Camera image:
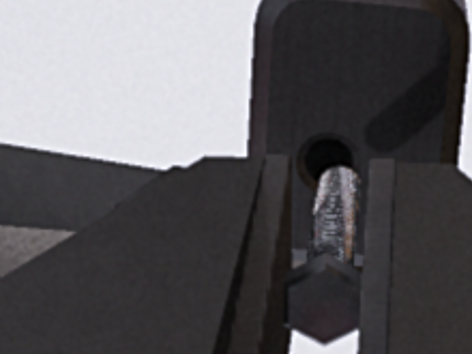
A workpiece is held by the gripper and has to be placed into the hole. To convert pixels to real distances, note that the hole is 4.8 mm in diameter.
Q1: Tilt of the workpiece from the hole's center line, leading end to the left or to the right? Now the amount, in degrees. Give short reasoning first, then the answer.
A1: Leading end at (340, 185)
20 mm back along its center line: (330, 261)
If it were straight, that would be at (330, 261)
The difference has a component of 0.0 px to the right
At about 12.05 px/mm, that's 0.0 / 12.05 = 0.0 mm
Its rear end leans asin(0.0 / 20) = 0° that way
Final answer: 0 degrees
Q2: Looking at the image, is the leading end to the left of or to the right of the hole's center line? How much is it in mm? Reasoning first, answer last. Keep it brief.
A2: Leading end at (340, 185), hole at (328, 163)
Gap along the axis ≈ 5.2 mm
Pushed straight in, it lands at (342, 168)
Its miss has a component of 14.3 px to the right
Scale that way ≈ 10.23 px/mm
Offset = 14.3 / 10.23 = 1.4 mm
Final answer: 1.4 mm right
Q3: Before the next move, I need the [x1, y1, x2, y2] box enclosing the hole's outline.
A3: [304, 140, 353, 187]
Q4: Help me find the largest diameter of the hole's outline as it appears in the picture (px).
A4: 49
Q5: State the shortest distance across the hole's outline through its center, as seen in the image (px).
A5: 46
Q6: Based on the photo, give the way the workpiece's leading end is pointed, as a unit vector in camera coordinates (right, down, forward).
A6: [-0.05, -0.37, 0.93]
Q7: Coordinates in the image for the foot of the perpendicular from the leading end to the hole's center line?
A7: (326, 180)
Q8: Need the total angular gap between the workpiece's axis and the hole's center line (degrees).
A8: 0
